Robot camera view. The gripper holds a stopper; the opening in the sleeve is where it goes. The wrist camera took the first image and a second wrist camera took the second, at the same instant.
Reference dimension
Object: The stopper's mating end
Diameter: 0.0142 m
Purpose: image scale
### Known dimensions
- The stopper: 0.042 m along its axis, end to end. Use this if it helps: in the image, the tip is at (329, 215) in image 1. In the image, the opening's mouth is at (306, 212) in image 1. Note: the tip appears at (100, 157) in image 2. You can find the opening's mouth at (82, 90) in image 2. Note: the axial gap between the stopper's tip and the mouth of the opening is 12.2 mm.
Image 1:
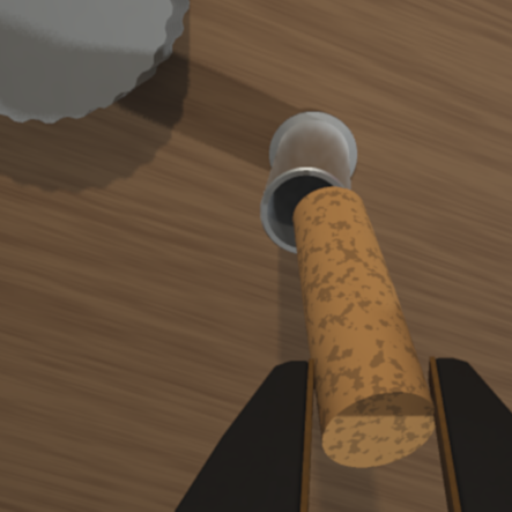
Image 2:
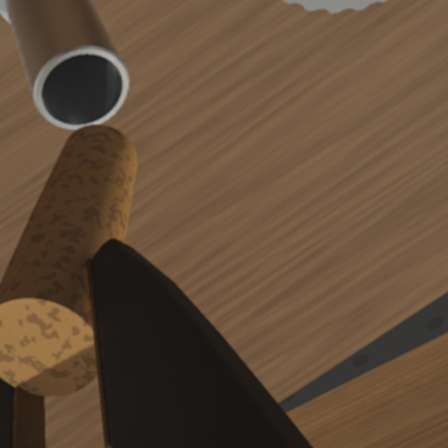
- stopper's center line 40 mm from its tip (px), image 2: (44, 333)
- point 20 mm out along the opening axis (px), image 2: (110, 157)
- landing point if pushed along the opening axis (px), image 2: (84, 117)
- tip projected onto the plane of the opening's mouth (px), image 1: (330, 194)

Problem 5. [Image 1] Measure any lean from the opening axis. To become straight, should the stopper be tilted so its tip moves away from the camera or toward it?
It should be tilted so its tip moves away from the camera.

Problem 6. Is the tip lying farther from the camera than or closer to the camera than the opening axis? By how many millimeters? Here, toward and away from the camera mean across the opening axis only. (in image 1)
closer, 3.9 mm

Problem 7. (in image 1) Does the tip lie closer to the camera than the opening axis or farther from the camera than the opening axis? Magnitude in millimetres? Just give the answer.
closer, 3.9 mm

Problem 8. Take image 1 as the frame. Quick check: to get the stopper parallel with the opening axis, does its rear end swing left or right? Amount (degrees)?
left, 11 deg

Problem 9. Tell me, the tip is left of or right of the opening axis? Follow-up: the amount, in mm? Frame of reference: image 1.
right, 4.2 mm
